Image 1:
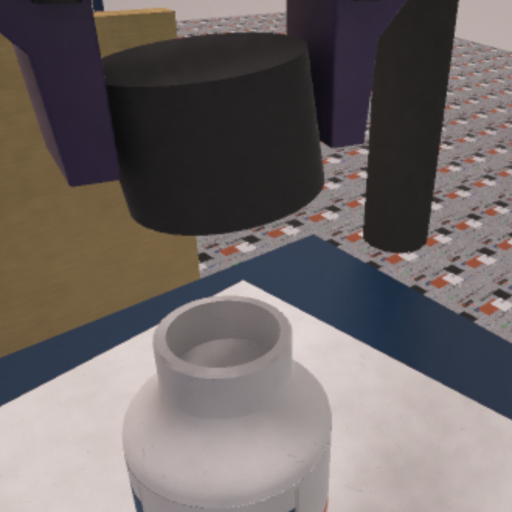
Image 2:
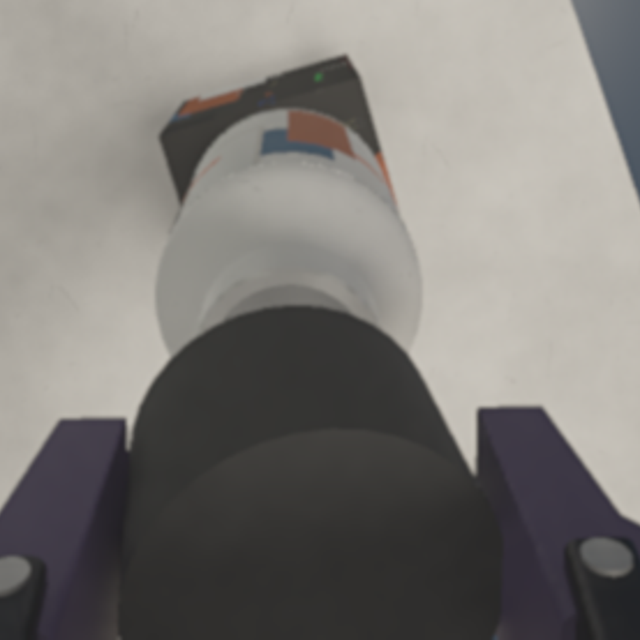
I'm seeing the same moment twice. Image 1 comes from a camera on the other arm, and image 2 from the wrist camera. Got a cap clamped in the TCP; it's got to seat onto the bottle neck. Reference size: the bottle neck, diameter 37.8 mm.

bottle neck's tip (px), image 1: (224, 331)
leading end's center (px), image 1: (229, 190)
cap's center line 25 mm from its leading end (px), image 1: (203, 78)
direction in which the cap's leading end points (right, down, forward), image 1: [0.06, 0.82, 0.56]
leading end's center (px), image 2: (285, 445)
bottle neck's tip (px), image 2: (289, 360)
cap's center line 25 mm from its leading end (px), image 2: (313, 576)
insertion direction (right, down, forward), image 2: [-0.03, -0.14, 0.99]
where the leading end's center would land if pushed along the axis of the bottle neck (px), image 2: (286, 317)
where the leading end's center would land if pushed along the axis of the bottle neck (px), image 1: (238, 348)
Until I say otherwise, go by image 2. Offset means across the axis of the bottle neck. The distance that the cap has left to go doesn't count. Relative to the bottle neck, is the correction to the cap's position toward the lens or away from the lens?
Away from the lens
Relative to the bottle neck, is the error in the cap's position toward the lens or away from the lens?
Toward the lens
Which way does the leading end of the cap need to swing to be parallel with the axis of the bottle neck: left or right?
right
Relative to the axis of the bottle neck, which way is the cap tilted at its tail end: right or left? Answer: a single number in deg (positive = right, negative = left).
+8
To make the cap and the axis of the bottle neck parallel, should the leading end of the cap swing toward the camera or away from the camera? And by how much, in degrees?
away, 4°
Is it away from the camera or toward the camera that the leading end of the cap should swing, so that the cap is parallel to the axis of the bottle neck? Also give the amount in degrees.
away, 4°
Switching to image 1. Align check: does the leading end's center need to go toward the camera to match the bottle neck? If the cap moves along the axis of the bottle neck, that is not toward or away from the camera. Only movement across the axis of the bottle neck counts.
no
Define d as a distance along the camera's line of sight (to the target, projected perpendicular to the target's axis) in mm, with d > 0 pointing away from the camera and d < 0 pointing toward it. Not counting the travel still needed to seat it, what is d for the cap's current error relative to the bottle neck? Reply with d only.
-8.1
